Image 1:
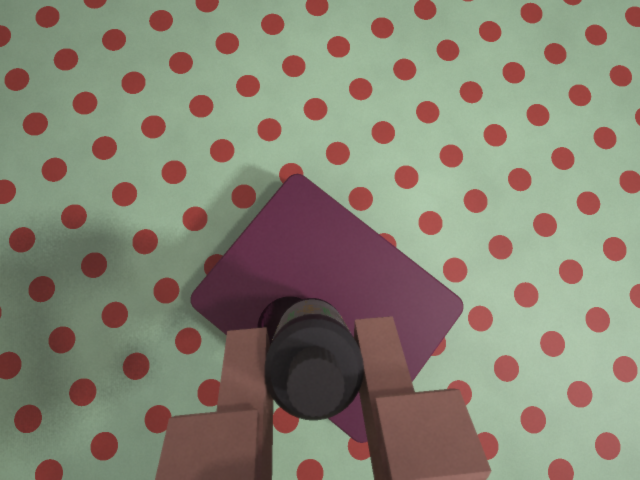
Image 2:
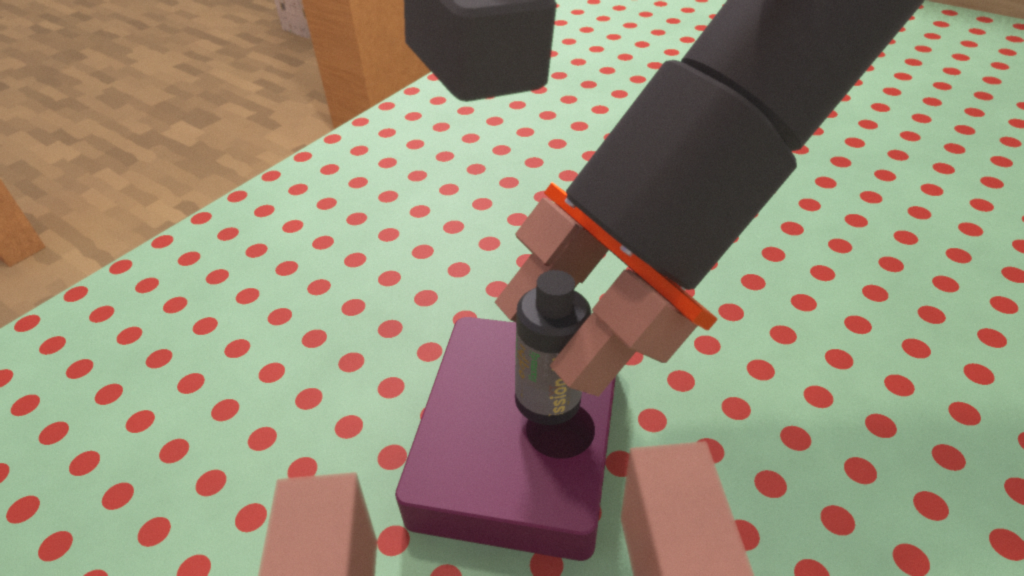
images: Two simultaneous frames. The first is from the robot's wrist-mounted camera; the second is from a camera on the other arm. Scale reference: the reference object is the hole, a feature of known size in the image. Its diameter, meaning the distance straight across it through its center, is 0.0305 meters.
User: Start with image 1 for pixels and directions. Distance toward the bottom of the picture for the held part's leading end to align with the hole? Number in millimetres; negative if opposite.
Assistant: +0.7
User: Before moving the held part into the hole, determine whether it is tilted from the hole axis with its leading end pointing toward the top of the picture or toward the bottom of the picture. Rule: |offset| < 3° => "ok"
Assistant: up
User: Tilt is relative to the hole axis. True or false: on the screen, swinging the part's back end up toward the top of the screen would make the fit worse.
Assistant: False
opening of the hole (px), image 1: (289, 328)
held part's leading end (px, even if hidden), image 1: (311, 329)
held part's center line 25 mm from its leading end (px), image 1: (312, 343)
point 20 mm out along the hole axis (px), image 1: (286, 335)
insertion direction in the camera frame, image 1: [-0.03, 0.12, 0.99]
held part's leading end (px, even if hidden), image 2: (547, 401)
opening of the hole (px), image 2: (560, 428)
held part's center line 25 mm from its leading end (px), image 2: (550, 362)
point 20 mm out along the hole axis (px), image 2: (560, 401)
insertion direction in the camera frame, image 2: [0.04, 0.72, 0.69]
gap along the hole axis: 8.3 mm
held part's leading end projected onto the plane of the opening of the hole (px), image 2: (547, 412)
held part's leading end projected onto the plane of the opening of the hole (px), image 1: (311, 327)
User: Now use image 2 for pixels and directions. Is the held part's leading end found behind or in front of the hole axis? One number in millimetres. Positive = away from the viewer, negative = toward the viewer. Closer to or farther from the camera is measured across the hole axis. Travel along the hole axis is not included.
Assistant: +8.7
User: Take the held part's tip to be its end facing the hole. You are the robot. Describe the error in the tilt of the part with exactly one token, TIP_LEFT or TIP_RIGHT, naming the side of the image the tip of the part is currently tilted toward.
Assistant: TIP_LEFT
